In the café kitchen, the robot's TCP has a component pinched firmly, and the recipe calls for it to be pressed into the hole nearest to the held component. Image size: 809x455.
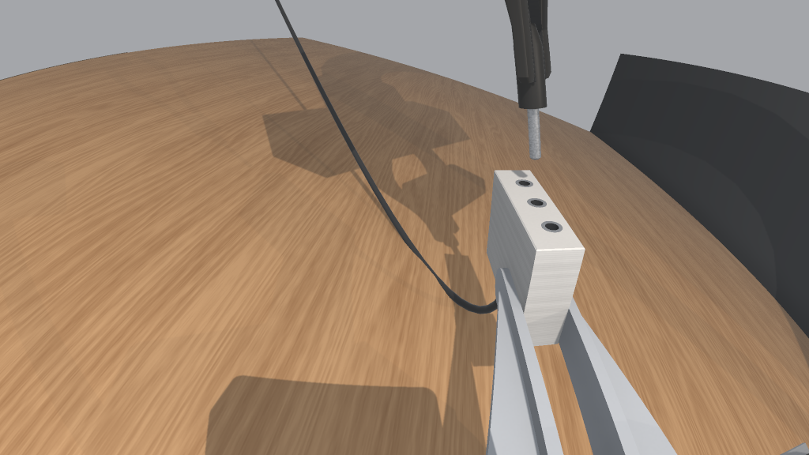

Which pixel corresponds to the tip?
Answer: (535, 158)
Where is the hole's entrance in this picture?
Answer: (524, 183)
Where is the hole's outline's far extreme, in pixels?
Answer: (524, 181)
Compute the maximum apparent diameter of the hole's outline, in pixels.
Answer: 12
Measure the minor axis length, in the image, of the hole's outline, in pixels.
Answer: 5
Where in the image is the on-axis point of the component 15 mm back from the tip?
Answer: (533, 115)
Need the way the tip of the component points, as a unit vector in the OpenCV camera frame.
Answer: [0.14, 0.91, 0.40]
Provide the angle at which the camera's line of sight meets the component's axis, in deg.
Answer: 74
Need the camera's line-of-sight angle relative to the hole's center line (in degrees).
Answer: 67
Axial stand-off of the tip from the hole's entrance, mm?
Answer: 10.2 mm
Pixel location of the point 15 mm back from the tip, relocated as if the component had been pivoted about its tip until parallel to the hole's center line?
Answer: (540, 116)
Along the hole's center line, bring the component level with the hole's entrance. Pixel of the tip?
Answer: (532, 185)
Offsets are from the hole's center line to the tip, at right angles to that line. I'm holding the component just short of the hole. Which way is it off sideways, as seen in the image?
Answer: Right.
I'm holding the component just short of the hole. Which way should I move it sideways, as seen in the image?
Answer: Left.
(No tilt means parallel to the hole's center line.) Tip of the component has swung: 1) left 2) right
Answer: 2
